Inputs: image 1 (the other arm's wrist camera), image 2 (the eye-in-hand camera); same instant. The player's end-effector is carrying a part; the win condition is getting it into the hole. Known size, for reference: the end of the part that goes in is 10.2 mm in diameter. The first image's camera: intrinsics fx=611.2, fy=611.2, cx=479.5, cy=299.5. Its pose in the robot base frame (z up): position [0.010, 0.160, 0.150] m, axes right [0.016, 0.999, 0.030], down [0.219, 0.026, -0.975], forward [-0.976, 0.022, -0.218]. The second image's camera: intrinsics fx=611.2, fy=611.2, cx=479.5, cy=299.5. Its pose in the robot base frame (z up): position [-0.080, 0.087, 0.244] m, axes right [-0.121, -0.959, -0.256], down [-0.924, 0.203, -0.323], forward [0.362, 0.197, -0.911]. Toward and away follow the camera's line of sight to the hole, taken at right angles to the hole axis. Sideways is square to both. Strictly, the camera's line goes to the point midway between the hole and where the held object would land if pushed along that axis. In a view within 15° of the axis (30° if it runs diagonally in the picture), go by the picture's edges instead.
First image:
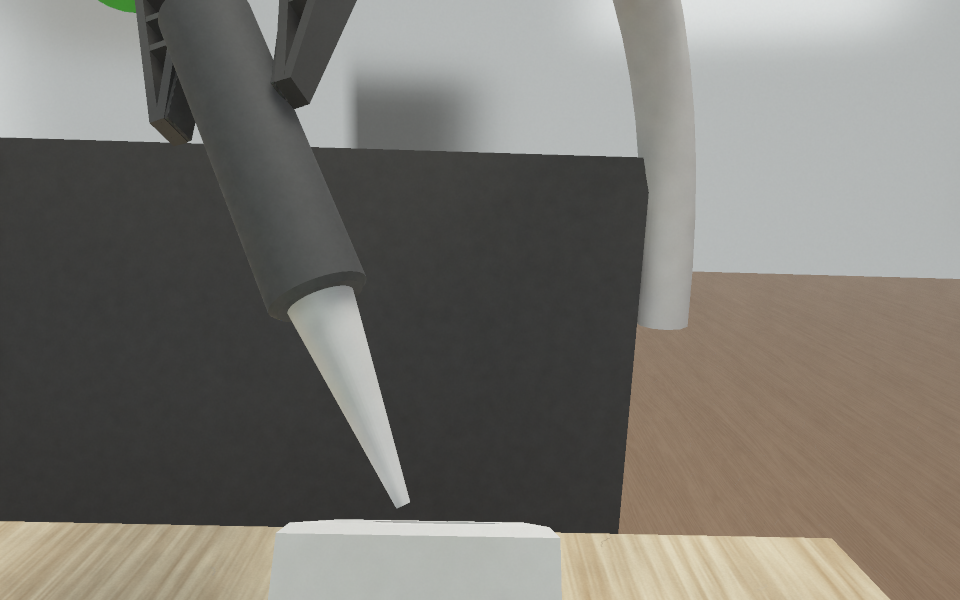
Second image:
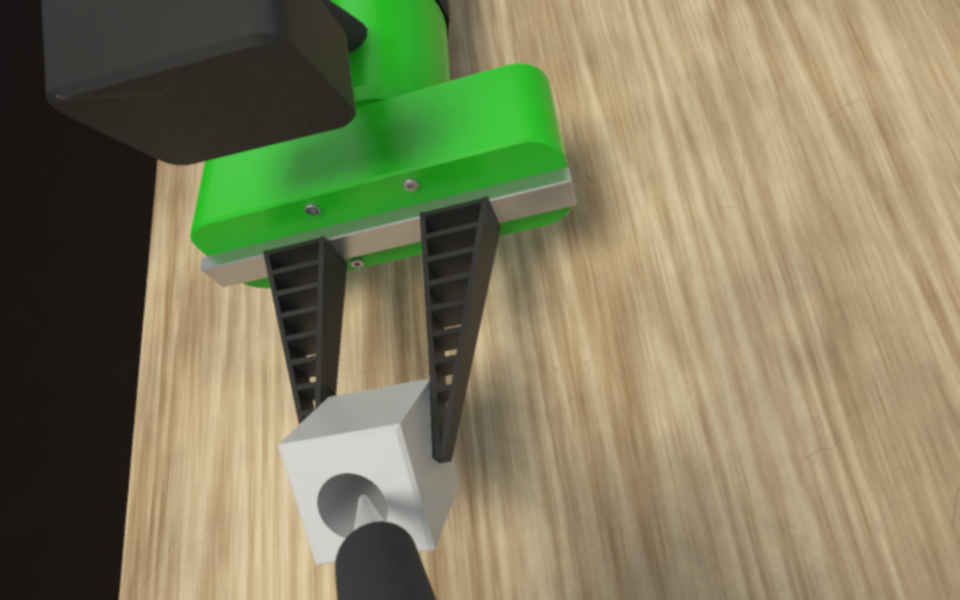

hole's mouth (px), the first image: x=436, y=522
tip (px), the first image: x=403, y=505
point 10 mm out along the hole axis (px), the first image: x=439, y=450
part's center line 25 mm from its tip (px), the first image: x=338, y=344
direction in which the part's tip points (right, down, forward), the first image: [0.42, 0.88, -0.22]
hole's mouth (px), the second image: x=352, y=507
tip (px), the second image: x=363, y=499
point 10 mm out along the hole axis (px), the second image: x=336, y=530
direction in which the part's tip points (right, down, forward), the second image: [-0.26, -0.04, 0.96]
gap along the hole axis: 2.2 mm
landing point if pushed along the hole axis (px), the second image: x=366, y=494
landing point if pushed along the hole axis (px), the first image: x=402, y=522
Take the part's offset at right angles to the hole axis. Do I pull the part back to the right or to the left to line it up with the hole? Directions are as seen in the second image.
left
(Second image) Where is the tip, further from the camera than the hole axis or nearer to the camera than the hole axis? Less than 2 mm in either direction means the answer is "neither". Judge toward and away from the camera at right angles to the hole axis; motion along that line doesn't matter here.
nearer
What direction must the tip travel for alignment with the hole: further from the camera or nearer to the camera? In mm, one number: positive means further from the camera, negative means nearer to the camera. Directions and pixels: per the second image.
5.2
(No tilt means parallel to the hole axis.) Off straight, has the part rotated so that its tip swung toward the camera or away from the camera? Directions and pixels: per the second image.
Away from the camera
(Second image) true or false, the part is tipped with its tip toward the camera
false
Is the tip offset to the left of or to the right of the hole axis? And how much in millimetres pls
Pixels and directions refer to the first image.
left, 4.7 mm
